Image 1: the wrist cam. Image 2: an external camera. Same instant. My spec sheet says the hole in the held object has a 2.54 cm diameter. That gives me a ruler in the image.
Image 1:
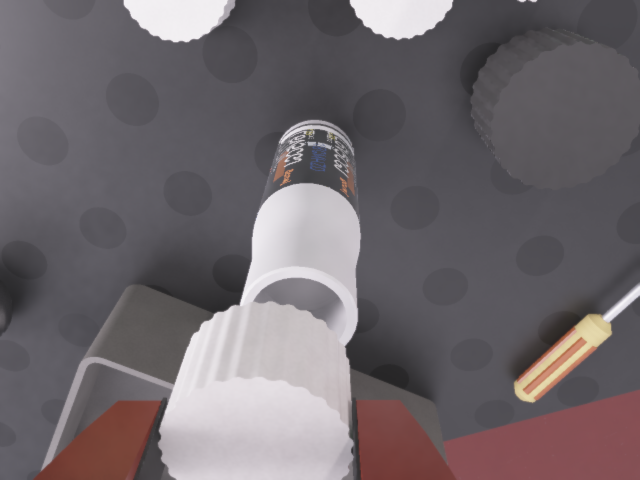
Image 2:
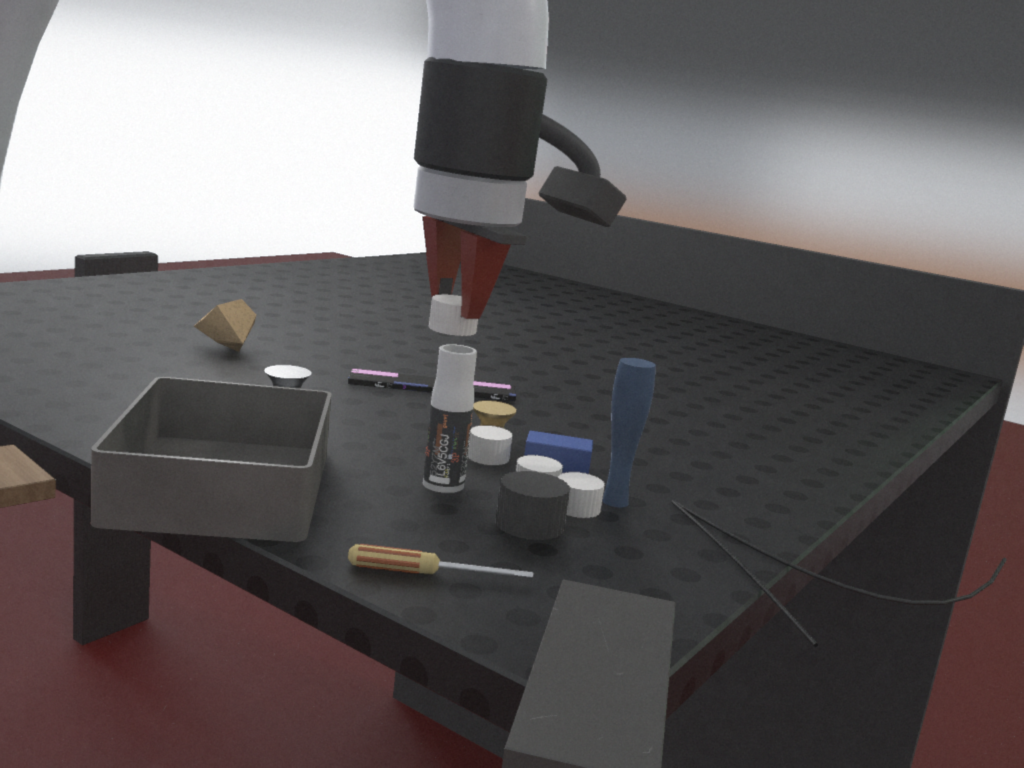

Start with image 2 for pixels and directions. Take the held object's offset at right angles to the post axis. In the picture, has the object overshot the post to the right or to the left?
It has overshot to the left.
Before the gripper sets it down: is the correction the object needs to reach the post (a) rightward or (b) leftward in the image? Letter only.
a
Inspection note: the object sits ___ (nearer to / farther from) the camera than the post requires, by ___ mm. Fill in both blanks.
Farther from, 2.9 mm
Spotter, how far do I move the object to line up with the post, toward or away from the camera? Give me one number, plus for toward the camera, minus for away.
+2.9 mm
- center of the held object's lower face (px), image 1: (267, 369)
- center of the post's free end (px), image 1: (298, 318)
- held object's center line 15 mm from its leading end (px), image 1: (259, 431)
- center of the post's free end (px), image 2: (458, 349)
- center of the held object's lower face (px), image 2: (452, 329)
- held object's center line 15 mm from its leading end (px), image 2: (455, 306)
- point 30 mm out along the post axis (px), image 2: (463, 303)
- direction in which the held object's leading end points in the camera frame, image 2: [-0.14, 0.95, 0.28]
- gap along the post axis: 0.0119 m
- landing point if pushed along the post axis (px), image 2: (450, 347)
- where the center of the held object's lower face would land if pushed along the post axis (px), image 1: (274, 329)
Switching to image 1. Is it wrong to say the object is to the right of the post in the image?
Yes
